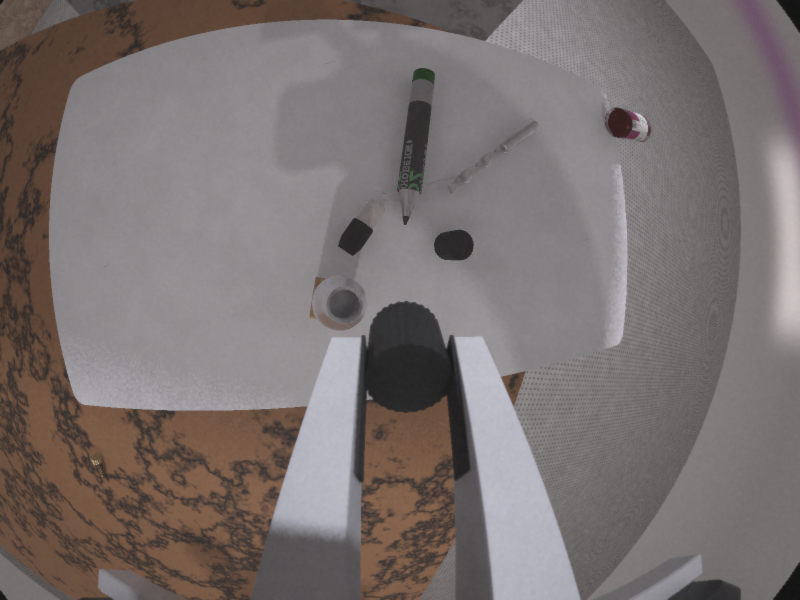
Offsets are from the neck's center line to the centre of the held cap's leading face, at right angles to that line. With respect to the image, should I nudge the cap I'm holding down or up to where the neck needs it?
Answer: up
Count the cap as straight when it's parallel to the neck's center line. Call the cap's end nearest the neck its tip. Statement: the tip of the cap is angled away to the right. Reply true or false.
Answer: true
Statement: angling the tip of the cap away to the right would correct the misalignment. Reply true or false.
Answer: false
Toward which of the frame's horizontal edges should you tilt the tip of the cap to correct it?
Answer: Toward the bottom edge
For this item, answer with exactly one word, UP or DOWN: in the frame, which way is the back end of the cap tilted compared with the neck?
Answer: DOWN
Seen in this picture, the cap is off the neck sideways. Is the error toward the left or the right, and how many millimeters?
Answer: Toward the right, 14 mm
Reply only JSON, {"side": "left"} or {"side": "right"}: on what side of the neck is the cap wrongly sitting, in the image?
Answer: {"side": "right"}
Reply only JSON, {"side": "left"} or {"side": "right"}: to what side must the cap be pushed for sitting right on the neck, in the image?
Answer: {"side": "left"}
